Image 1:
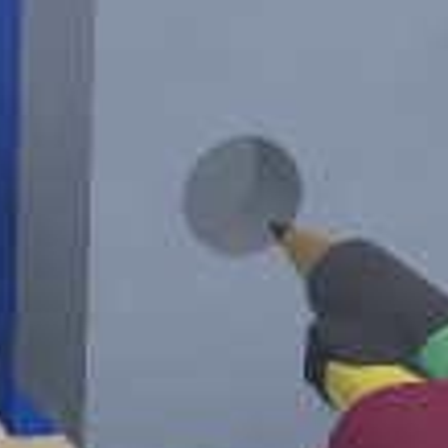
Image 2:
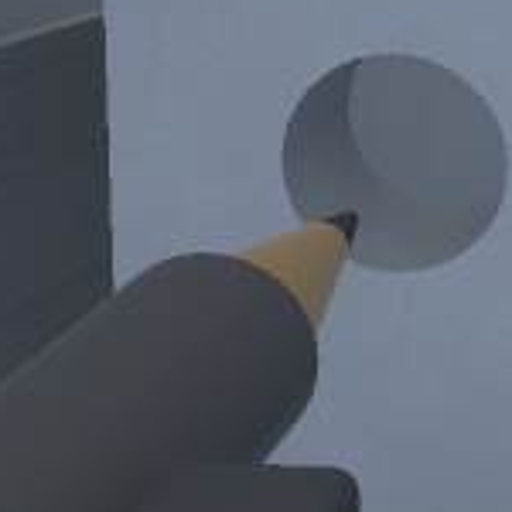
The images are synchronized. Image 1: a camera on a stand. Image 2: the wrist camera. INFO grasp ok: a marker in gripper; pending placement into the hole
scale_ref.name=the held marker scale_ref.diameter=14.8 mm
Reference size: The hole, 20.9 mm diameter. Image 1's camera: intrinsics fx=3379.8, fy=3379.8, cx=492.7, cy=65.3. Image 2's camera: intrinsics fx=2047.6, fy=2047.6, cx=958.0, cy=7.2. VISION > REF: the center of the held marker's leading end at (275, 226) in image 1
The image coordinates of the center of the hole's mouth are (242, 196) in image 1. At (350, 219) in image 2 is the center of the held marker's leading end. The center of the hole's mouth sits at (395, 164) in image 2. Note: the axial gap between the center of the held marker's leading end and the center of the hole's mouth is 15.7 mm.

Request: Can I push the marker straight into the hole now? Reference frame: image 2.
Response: Yes. It's lined up and straight, so slide it straight in.
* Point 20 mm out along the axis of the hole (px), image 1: (284, 227)
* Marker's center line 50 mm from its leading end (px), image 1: (388, 313)
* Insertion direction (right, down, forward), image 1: [-0.40, -0.22, 0.89]
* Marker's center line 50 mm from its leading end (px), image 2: (125, 439)
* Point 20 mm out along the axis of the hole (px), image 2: (335, 222)
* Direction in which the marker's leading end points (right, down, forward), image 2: [-0.02, -0.17, 0.99]
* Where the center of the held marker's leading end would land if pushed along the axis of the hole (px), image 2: (396, 173)
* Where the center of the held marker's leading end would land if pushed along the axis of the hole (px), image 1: (243, 201)

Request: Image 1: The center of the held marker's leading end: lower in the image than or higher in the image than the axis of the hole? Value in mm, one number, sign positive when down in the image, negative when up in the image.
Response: 0.9
